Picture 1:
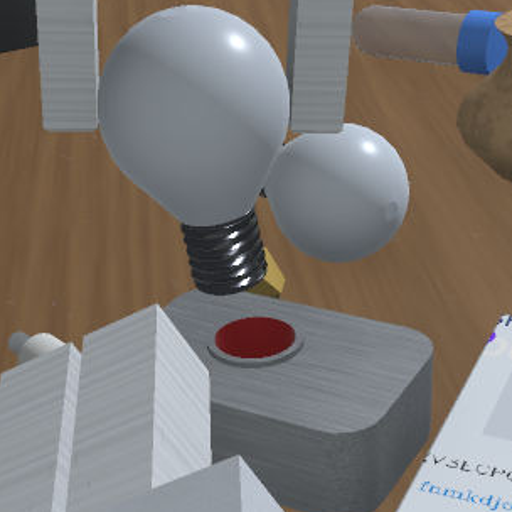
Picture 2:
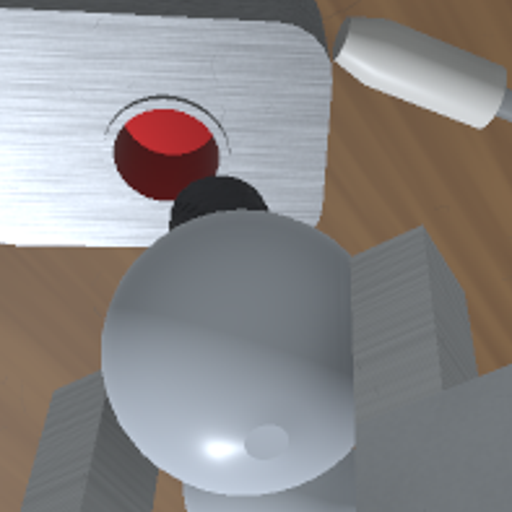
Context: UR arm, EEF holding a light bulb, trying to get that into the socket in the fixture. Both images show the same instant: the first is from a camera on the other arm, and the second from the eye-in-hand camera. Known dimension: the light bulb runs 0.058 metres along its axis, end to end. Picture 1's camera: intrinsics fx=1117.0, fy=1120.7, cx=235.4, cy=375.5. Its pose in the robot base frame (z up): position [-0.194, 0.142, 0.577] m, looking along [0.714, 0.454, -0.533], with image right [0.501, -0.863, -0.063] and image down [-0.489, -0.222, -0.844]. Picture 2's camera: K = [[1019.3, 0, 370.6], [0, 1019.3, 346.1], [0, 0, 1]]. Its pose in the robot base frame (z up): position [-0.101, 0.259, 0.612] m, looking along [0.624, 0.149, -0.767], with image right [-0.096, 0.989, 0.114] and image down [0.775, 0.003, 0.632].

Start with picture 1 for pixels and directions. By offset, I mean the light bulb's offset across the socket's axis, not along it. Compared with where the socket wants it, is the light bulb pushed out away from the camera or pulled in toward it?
Pushed out

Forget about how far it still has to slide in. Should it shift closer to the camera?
Yes
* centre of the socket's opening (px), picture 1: (255, 337)
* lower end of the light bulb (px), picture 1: (231, 277)
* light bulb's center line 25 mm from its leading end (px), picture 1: (208, 172)
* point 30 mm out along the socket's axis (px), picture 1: (247, 209)
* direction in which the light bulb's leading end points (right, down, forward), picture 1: [0.19, 0.82, 0.54]
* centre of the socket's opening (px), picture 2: (166, 156)
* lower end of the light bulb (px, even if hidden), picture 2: (219, 218)
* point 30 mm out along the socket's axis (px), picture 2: (158, 256)
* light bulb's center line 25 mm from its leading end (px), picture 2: (235, 297)
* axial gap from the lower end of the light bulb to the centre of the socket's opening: 9.9 mm
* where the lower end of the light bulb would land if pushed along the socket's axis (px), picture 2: (219, 188)
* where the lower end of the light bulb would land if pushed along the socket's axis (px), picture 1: (233, 316)

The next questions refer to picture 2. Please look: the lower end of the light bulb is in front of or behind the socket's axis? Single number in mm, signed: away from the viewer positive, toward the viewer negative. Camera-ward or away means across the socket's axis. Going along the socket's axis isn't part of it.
5.5

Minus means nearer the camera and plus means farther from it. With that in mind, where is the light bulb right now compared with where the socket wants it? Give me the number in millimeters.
+5.5 mm

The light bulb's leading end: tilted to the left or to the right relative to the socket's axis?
left

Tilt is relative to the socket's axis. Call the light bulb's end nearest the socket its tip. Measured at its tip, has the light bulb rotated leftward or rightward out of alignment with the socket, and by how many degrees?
Leftward, 5.4°
